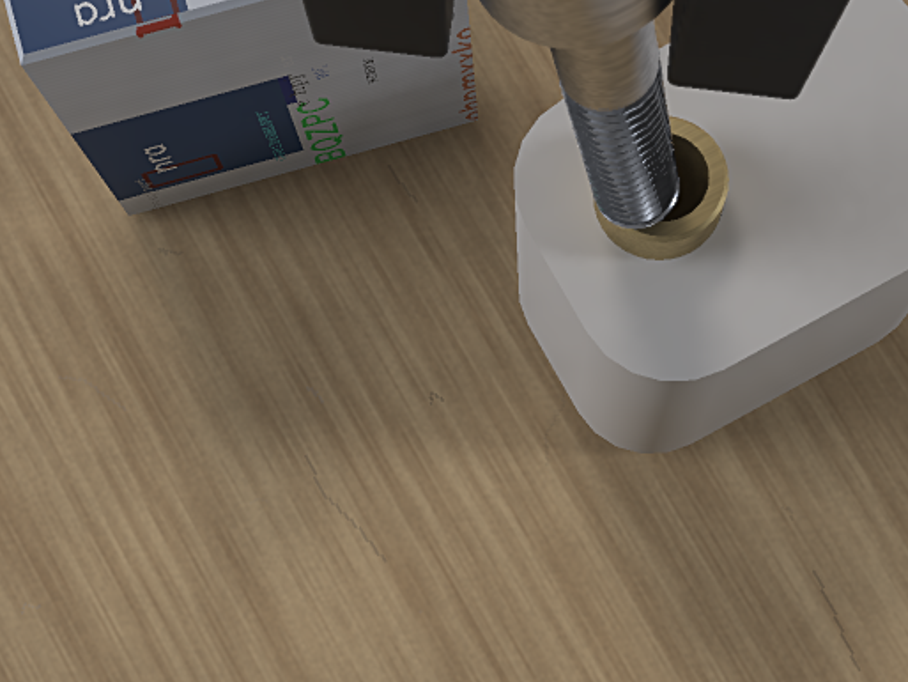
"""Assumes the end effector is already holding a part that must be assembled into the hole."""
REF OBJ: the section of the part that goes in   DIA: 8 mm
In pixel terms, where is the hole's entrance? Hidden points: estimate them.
(662, 176)

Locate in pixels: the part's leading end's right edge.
(678, 194)

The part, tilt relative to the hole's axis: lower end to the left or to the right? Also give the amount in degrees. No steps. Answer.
right, 9.2°

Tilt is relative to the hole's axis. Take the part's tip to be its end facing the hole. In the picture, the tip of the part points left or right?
right

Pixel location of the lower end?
(636, 189)

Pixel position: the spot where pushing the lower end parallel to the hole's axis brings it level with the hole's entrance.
(635, 192)

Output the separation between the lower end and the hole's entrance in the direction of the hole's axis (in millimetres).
0.7 mm

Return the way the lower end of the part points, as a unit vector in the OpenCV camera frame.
[0.15, 0.16, 0.98]

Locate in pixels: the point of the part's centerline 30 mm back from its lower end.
(596, 11)

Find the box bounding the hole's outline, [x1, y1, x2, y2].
[616, 132, 708, 221]

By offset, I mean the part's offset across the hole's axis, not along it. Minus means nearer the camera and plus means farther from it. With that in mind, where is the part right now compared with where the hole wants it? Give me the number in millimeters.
-2.0 mm
